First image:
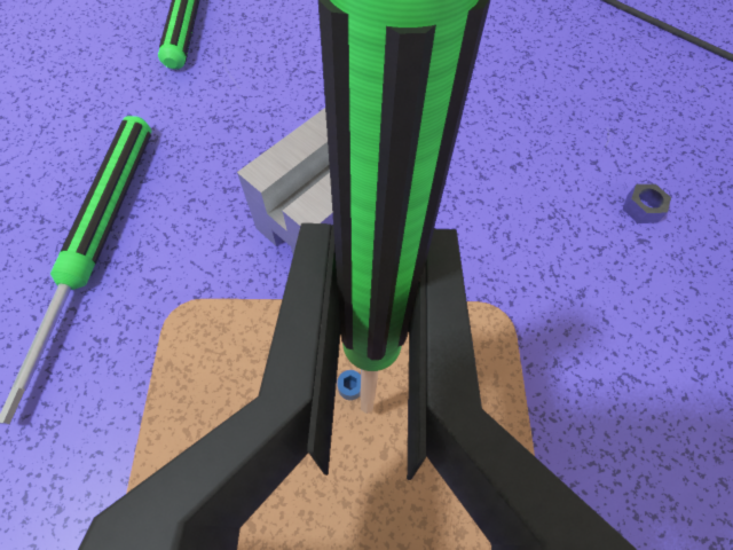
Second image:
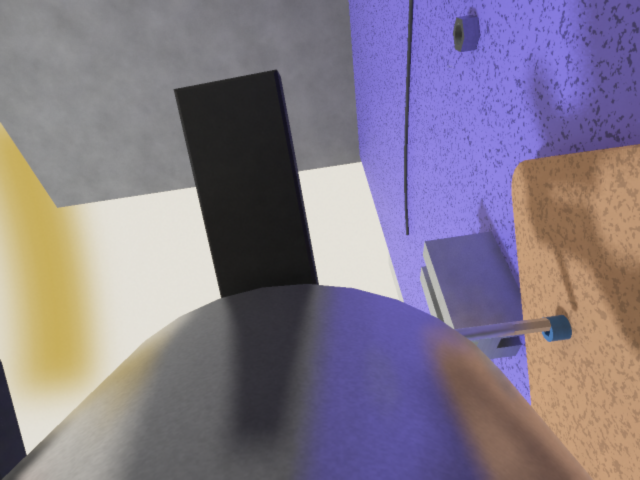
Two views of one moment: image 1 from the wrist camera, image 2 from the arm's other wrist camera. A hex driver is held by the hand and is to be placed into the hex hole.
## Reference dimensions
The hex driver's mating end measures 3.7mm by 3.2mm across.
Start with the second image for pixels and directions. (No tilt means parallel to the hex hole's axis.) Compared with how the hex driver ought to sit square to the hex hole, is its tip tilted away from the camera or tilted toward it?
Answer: Toward it

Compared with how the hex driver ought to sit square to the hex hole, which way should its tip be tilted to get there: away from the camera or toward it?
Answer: Away from the camera

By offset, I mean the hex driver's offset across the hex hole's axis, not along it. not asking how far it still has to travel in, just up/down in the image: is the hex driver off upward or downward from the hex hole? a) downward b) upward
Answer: b

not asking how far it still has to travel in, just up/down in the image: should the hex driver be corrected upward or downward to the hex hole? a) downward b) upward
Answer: a

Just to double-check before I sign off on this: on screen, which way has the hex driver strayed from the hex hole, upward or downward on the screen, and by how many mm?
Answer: Upward, 1 mm

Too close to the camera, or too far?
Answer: Too close.

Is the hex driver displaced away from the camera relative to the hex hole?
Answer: No

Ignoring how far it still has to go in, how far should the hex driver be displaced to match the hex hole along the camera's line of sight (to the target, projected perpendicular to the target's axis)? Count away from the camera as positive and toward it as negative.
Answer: +8 mm
